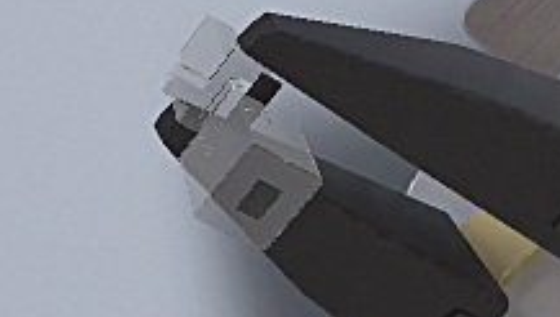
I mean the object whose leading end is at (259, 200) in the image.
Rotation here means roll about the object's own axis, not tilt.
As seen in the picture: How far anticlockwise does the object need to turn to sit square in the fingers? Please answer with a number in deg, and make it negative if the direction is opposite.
-8
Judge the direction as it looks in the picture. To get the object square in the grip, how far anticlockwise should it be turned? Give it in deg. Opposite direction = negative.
-8
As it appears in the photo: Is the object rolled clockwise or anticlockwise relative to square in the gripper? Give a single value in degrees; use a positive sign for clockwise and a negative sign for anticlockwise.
-8
